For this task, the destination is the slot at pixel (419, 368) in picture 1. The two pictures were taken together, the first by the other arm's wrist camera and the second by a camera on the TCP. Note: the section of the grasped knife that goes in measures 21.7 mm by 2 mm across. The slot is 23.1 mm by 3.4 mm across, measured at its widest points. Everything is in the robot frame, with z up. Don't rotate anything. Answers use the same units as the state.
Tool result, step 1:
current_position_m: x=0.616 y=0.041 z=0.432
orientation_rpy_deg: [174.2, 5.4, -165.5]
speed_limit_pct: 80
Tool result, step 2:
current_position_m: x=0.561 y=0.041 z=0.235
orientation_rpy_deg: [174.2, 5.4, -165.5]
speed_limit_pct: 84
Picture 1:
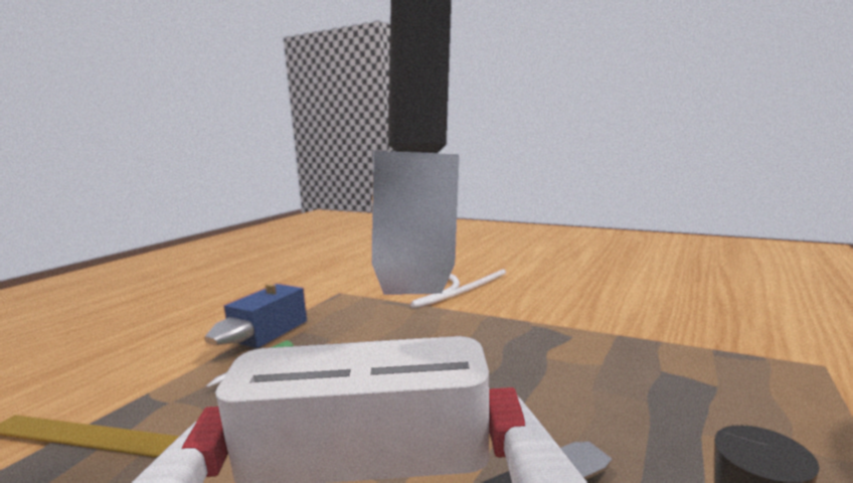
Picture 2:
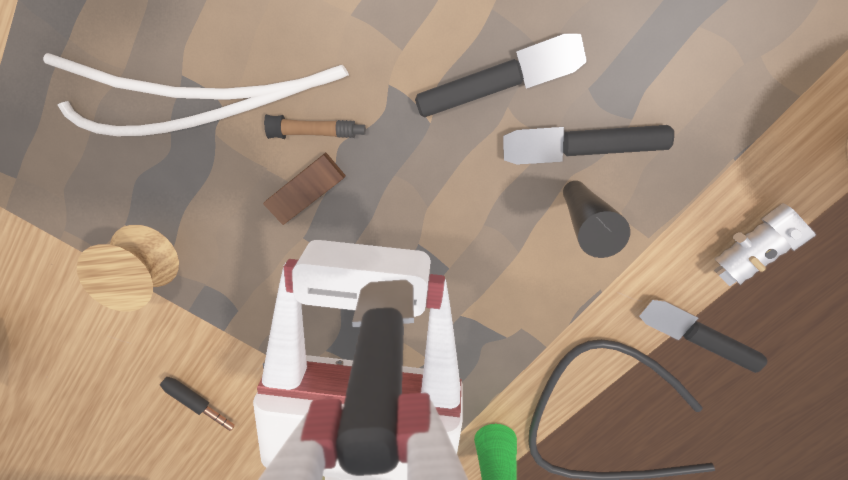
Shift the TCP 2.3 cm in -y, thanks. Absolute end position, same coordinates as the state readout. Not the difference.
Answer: x=0.561 y=0.018 z=0.235
